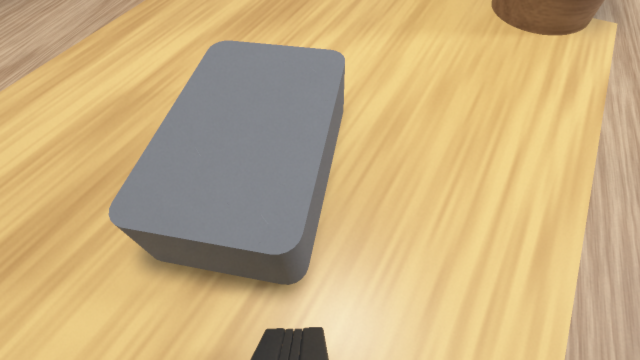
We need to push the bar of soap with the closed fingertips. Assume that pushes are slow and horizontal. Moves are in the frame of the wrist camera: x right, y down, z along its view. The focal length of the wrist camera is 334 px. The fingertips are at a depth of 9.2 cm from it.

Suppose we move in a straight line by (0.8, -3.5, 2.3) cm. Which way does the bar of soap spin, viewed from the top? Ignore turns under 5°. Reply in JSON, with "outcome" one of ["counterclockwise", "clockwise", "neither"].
{"outcome": "counterclockwise"}

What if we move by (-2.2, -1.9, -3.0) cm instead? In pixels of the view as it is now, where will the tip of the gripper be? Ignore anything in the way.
(162, 325)

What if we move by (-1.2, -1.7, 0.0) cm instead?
(251, 286)

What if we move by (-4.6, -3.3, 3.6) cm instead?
(182, 214)
